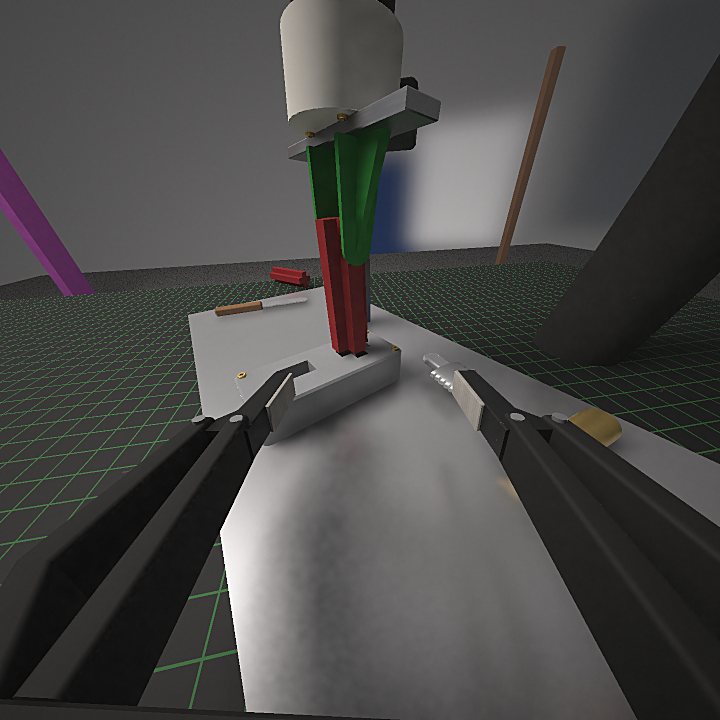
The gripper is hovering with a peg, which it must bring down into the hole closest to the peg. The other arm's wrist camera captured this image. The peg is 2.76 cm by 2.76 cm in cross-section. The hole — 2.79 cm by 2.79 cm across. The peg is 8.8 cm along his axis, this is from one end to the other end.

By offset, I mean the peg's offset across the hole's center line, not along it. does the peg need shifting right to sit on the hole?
yes
